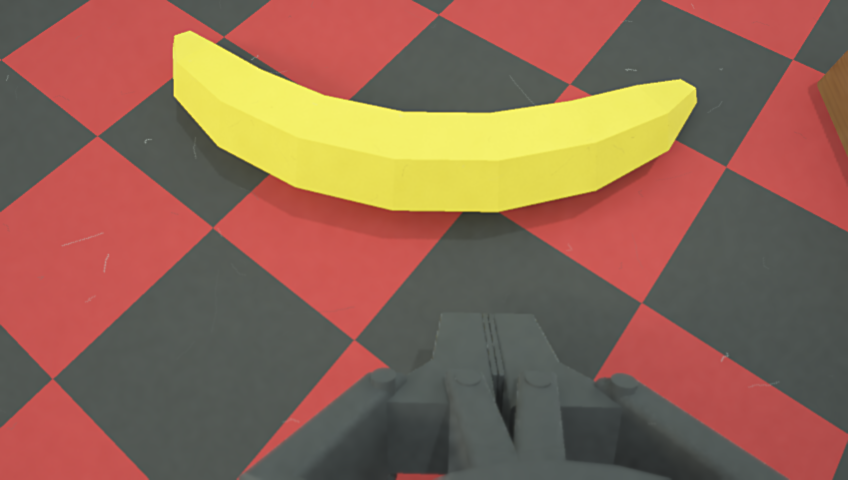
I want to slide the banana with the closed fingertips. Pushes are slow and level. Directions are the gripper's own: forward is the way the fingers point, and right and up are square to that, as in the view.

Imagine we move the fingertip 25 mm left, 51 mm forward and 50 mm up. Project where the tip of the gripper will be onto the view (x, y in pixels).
(395, 107)

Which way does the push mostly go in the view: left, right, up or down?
up

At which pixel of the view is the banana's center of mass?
(408, 135)

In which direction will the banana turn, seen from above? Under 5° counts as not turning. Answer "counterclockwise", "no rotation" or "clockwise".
no rotation
